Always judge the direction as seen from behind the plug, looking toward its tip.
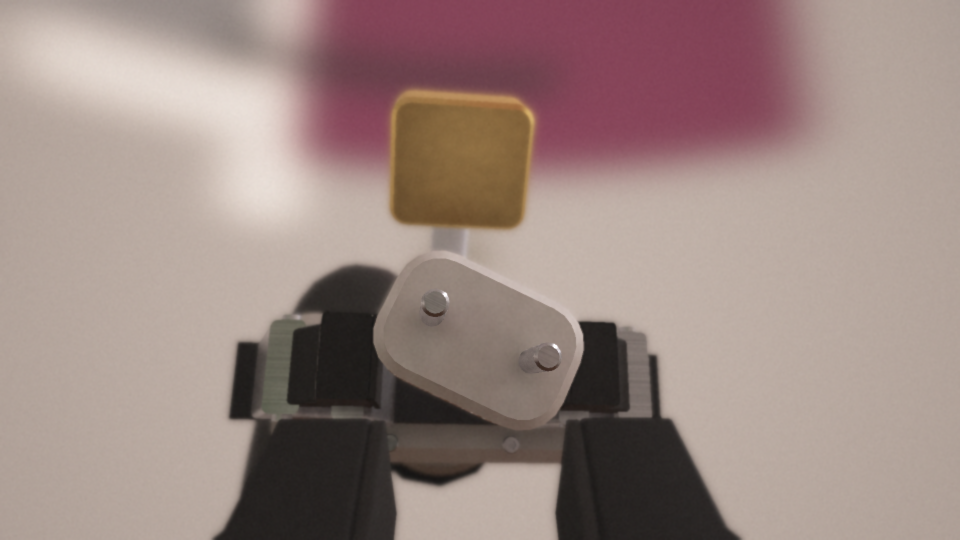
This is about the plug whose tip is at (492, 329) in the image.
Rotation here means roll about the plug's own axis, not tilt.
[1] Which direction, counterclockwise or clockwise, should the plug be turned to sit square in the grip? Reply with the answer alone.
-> Clockwise
